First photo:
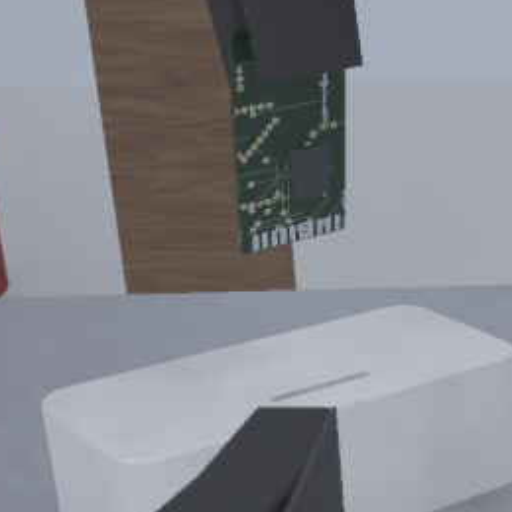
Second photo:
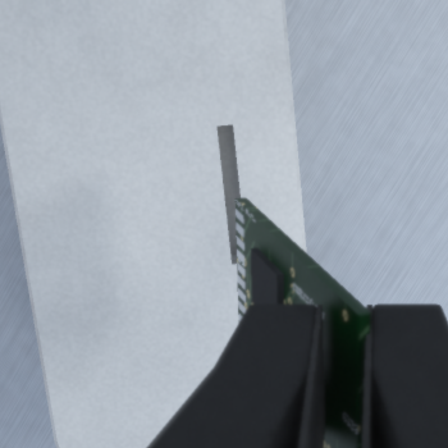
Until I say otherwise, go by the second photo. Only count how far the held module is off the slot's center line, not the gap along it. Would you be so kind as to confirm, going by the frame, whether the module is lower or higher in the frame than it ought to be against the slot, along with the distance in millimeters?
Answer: Lower, 3.8 mm
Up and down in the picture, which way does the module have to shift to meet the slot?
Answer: Up
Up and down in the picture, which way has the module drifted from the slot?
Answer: Down
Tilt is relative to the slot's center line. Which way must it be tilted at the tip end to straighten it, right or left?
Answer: right
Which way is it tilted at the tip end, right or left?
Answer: left
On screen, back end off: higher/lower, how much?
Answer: Lower, 4°
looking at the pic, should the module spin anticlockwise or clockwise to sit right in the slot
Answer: anticlockwise
